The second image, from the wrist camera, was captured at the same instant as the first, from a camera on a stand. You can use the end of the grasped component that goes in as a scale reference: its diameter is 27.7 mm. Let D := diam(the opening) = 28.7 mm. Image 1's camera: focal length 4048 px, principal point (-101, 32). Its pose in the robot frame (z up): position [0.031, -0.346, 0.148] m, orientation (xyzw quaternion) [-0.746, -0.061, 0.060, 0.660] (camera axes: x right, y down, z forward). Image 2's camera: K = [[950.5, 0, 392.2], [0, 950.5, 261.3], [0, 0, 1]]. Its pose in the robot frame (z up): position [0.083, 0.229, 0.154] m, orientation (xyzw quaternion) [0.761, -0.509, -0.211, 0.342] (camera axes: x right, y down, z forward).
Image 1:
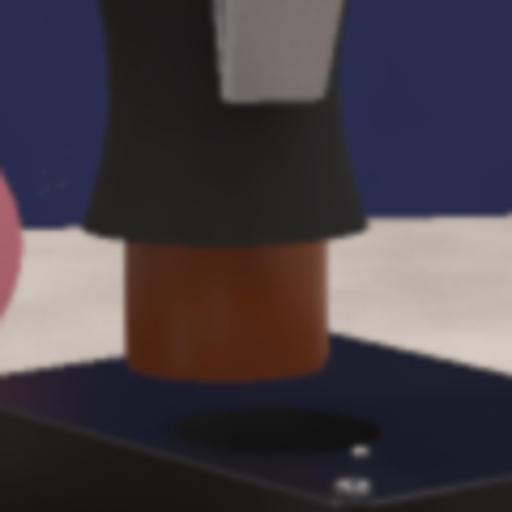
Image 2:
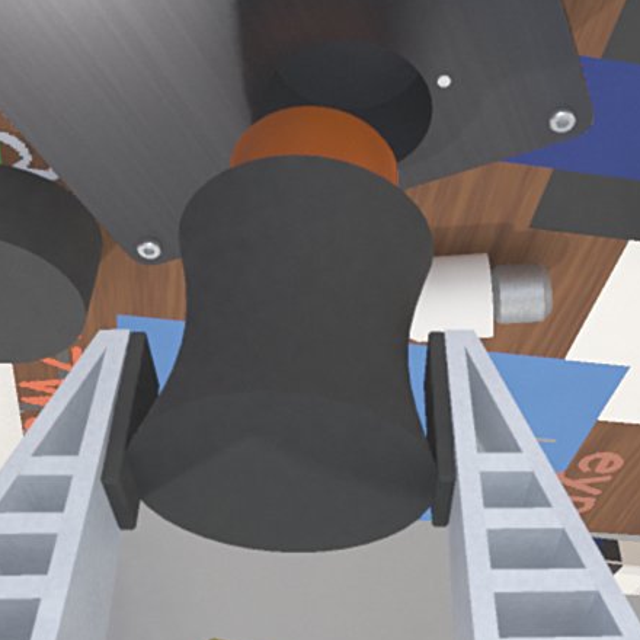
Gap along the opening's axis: 8.2 mm
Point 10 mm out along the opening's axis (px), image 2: (347, 151)
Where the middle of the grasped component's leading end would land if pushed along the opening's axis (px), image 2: (316, 137)
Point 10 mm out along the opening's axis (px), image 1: (276, 358)
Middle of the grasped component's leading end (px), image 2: (315, 169)
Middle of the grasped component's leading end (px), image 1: (226, 365)
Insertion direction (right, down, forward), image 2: [-0.03, -0.74, 0.68]
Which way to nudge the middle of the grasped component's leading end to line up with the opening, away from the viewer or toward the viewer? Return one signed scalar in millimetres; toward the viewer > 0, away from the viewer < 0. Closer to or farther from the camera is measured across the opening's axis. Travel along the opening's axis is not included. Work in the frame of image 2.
+5.7
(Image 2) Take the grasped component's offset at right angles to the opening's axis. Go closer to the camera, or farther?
Closer.
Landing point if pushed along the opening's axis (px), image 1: (226, 424)
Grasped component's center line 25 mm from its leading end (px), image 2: (303, 281)
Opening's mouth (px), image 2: (347, 112)
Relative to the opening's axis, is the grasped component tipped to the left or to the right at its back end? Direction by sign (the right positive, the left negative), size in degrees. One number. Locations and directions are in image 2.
-2
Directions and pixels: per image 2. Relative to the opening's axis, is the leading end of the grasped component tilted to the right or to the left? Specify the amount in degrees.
Right, 2°
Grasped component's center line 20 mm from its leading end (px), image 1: (224, 219)
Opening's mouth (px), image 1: (276, 430)
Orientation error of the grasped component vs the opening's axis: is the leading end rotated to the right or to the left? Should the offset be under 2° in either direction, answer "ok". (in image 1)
ok
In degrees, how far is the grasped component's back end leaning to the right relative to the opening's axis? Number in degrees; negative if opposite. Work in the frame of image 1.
-1
